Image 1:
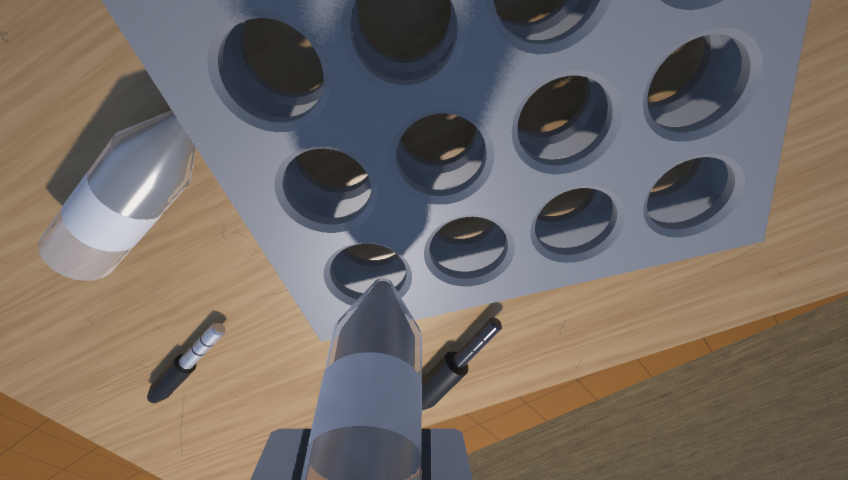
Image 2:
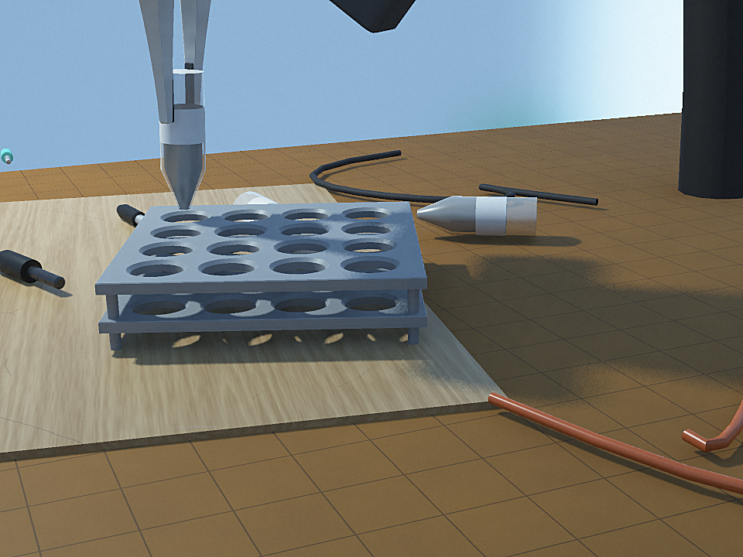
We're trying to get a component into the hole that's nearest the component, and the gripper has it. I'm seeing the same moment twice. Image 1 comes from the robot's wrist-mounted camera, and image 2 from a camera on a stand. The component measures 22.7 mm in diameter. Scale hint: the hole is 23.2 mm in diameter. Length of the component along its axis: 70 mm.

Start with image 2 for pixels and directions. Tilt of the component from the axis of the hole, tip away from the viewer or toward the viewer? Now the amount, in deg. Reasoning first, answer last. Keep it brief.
If it were straight, the component would be seen about 77° from end-on
It's seen about 78° from end-on
Its tail end leans 78 - 77 = 1° away from the viewer, so its tip points toward the viewer
Answer: Toward, 1 degree

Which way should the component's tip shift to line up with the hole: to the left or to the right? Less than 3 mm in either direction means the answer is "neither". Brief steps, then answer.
Tip at (184, 208), hole at (186, 216)
Gap along the axis ≈ 5.4 mm
Pushed straight in, it lands at (185, 218)
Its miss has a component of 1.1 px to the left
Scale that way ≈ 1.96 px/mm
Offset = 1.1 / 1.96 = 0.6 mm
Answer: neither

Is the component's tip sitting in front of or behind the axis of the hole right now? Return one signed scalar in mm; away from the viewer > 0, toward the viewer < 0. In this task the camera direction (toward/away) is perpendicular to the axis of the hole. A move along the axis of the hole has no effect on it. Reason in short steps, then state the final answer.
Image 2: tip at (184, 208), hole at (186, 216)
Image 1: tip at (383, 285), hole at (368, 277)
Let g be the gap along the axis, d the offset away from image 2's camera, and s the offset to the right in image 2
s ≈ -0.6 mm
In image 2 it looks 4.1 mm out along the axis: 0.97 g + 0.24 d = 4.1
In image 1 it looks 4.5 mm across the axis (right is positive): -0.84 d - 0.55 s = 4.5
Solving: g = 5.5 mm, d = -5.0 mm
Answer: -5.0

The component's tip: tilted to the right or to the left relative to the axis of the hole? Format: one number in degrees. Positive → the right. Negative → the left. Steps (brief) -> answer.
Tip at (184, 208)
50 mm back along its center line: (181, 111)
If it were straight, that would be at (178, 111)
The difference has a component of 3.7 px to the right
At about 2.02 px/mm, that's 3.7 / 2.02 = 1.8 mm
Its tail end leans asin(1.8 / 50) = 2° that way, so its tip points to the left
Answer: -2
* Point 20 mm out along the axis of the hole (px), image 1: (363, 327)
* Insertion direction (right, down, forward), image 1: [-0.03, -0.60, 0.80]
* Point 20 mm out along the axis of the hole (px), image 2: (183, 178)
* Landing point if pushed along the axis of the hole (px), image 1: (383, 273)

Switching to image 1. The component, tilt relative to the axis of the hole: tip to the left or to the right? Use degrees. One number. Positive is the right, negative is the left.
2

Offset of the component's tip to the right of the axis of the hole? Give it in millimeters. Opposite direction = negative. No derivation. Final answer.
4.6

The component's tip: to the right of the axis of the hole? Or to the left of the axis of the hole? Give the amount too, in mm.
Right, 4.6 mm

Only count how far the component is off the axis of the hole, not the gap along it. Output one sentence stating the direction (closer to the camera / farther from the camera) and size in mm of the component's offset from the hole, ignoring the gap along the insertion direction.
The component is 2.2 mm closer to the camera.

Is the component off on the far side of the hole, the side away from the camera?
No
